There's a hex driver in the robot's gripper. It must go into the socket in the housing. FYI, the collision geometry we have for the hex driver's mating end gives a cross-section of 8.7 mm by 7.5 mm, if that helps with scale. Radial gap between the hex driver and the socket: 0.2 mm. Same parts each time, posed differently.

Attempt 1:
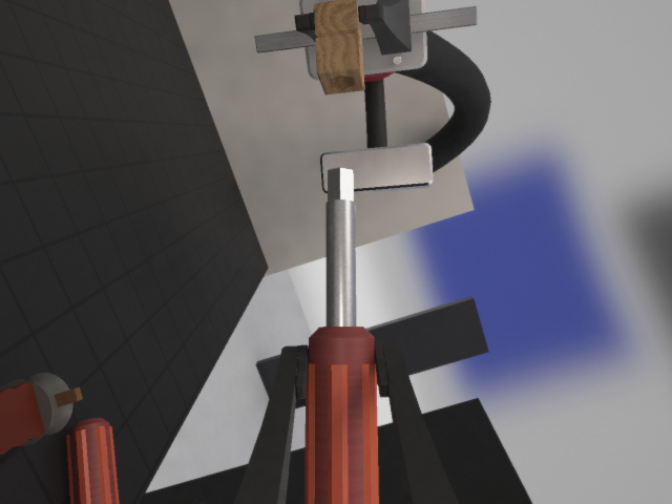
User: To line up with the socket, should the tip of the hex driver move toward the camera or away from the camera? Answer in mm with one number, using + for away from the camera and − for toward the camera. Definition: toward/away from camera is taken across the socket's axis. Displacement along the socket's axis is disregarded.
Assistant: -0.7
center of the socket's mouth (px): (341, 82)
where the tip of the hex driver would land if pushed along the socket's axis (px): (336, 83)

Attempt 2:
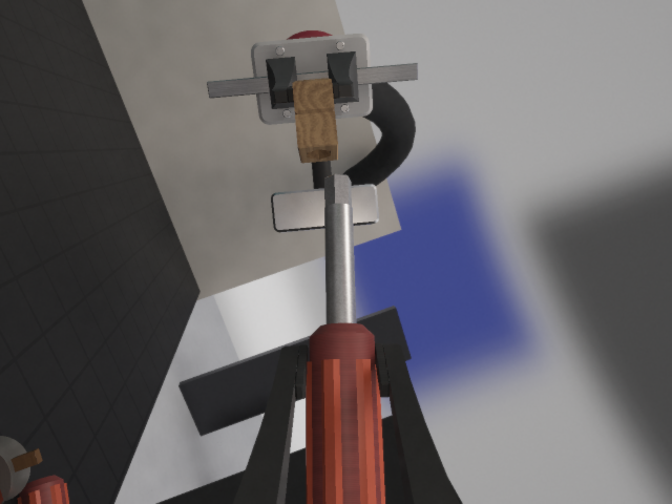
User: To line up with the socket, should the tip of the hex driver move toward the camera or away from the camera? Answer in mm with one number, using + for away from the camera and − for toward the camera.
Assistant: +7.9
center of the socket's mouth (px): (318, 154)
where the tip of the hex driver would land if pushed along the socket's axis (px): (334, 143)

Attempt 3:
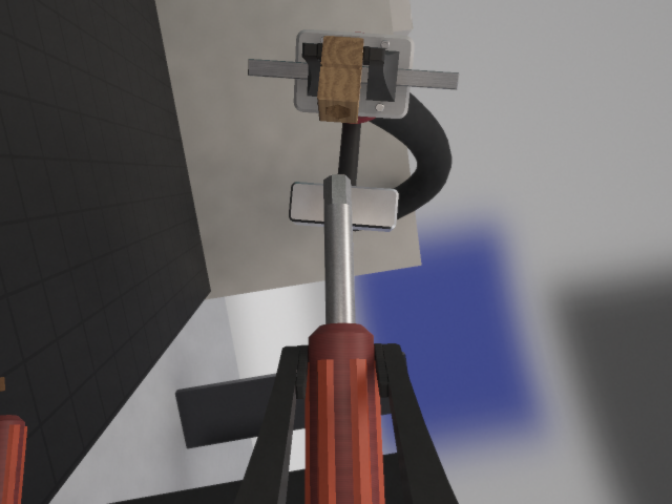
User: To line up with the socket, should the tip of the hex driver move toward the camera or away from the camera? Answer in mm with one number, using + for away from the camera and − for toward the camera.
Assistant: -0.5
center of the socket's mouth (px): (338, 112)
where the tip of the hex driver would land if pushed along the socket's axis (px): (343, 113)

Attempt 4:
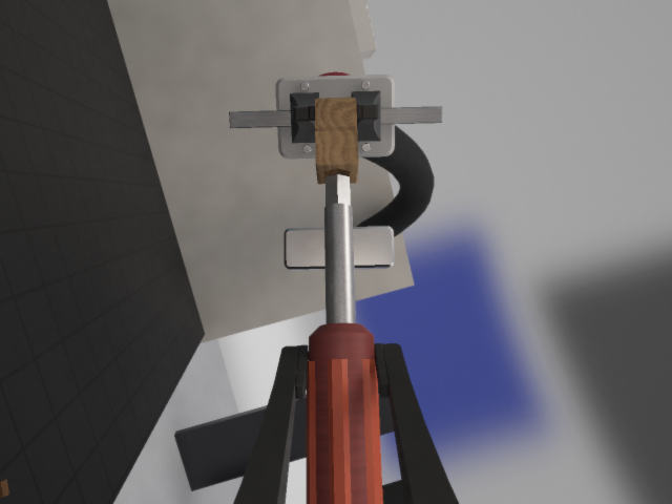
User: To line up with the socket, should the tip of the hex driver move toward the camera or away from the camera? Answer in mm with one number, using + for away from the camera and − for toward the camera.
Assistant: 0.0
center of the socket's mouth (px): (337, 174)
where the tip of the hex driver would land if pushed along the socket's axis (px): (337, 174)

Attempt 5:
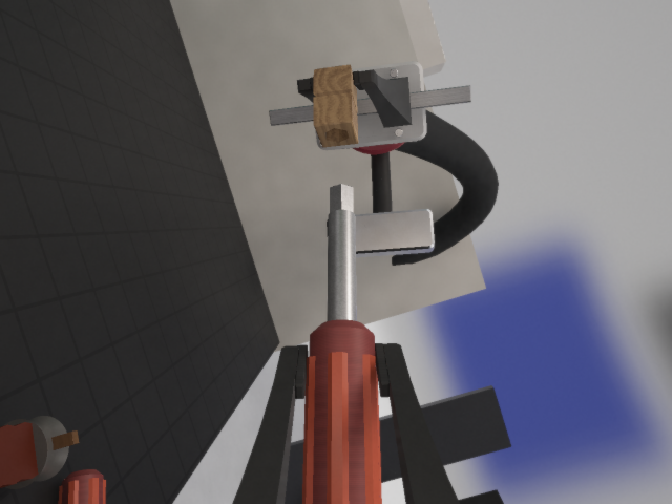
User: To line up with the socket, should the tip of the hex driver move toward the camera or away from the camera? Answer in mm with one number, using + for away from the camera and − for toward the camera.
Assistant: +0.2
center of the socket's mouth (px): (336, 135)
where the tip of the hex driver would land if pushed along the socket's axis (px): (340, 135)

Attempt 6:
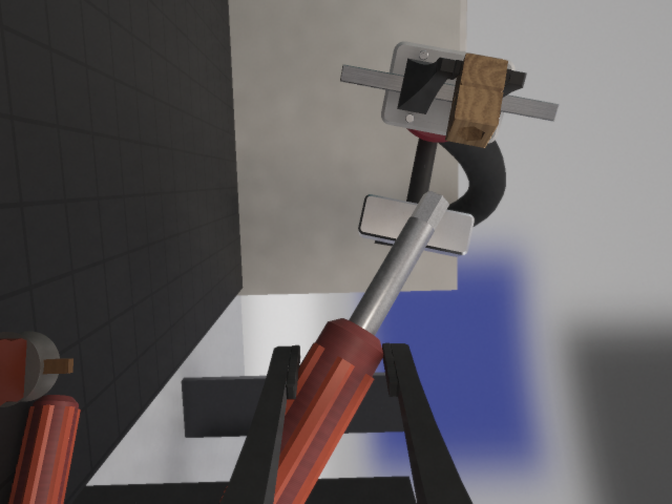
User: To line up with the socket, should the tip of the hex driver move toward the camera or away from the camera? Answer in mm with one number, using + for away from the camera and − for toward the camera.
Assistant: -3.4
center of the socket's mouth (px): (470, 133)
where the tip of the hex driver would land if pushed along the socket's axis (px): (448, 136)

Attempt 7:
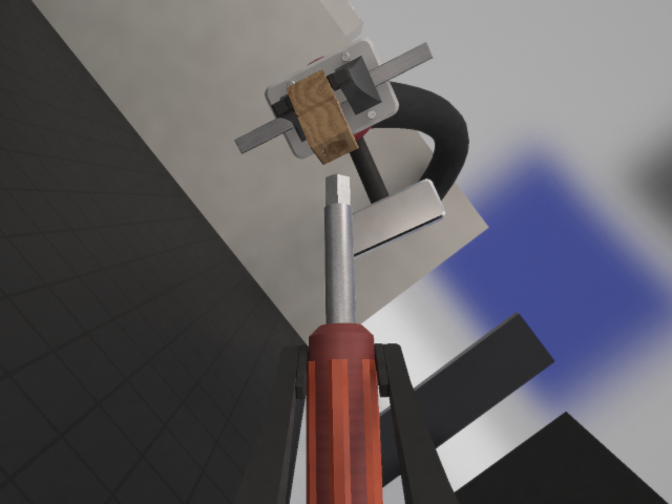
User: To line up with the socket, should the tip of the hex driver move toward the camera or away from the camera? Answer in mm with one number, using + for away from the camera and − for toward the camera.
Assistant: -2.7
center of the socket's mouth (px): (335, 148)
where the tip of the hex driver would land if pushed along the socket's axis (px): (327, 155)

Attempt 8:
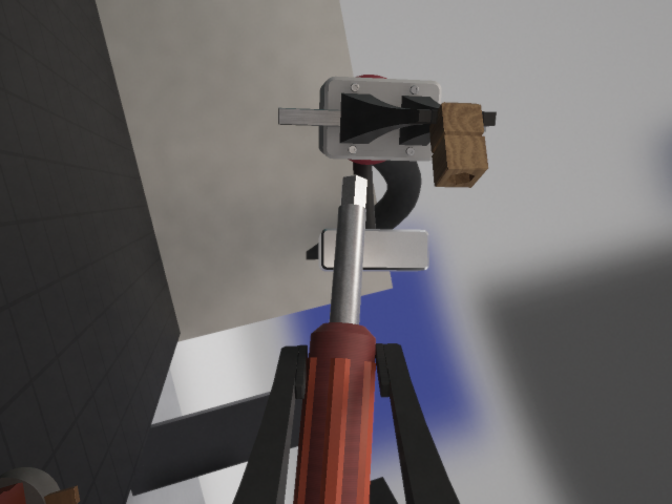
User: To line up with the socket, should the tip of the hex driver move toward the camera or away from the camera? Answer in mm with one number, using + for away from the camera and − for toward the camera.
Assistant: +7.2
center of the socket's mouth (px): (460, 178)
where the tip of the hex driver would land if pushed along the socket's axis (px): (354, 178)
